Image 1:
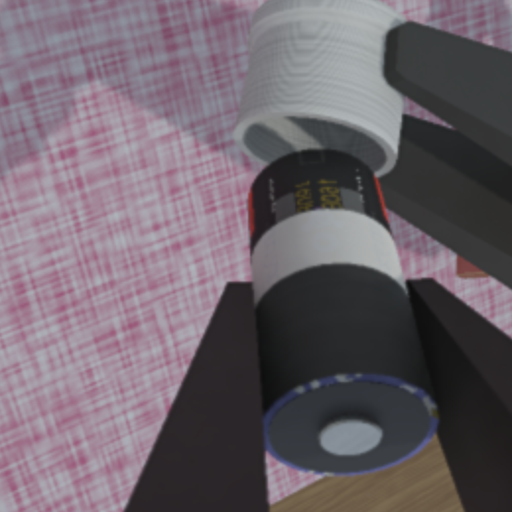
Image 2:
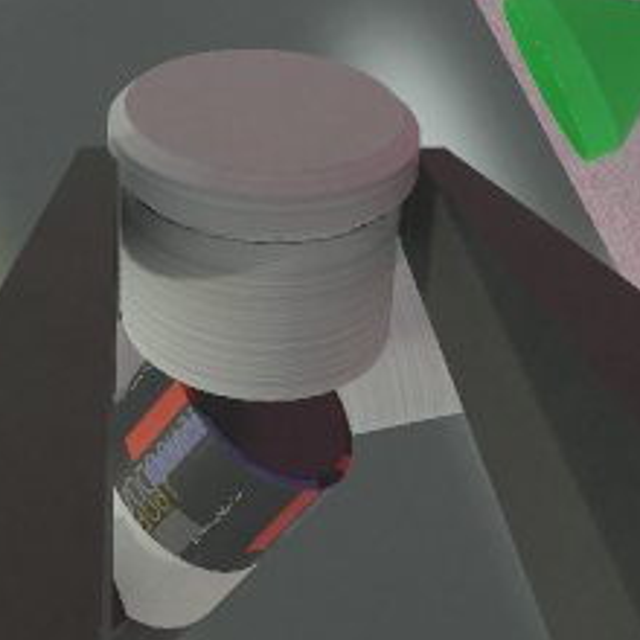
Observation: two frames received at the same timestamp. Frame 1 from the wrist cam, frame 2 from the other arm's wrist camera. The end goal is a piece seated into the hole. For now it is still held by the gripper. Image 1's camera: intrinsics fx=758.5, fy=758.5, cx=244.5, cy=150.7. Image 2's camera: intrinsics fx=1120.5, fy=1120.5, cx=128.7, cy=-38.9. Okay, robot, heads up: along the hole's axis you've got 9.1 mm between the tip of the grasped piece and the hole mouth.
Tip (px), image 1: [313, 199]
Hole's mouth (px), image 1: [313, 150]
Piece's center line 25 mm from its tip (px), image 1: [328, 297]
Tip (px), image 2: [265, 388]
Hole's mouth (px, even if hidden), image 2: [254, 309]
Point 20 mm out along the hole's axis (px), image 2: [248, 442]
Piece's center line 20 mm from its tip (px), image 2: [178, 484]
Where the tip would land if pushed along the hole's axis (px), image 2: [268, 325]
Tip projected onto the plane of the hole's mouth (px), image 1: [320, 157]
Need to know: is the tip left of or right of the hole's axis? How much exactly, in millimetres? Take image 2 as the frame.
2 mm right
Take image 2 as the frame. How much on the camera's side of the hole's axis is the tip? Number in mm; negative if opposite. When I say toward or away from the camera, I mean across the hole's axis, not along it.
3
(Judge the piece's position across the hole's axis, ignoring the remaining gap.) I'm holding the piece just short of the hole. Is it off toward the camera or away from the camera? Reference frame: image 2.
It's off toward the camera.
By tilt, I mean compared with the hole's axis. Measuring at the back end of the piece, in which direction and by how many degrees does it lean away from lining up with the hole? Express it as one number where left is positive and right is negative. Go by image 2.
+32°
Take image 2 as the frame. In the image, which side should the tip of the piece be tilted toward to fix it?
Left
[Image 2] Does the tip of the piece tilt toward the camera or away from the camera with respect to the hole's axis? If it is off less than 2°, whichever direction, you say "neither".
Toward
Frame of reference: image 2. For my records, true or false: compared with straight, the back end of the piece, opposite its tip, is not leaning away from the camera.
False
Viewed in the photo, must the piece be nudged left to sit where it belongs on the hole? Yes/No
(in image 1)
Yes
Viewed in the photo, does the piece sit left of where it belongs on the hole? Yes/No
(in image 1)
No
